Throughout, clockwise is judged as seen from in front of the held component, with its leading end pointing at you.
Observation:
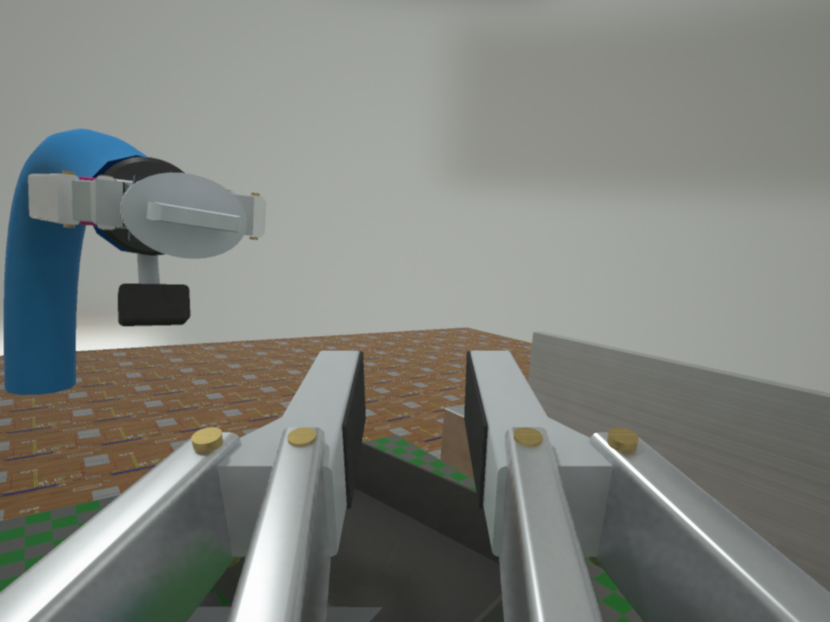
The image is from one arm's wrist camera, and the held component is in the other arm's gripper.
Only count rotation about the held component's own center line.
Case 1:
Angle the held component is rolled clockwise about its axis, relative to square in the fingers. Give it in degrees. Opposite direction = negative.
4
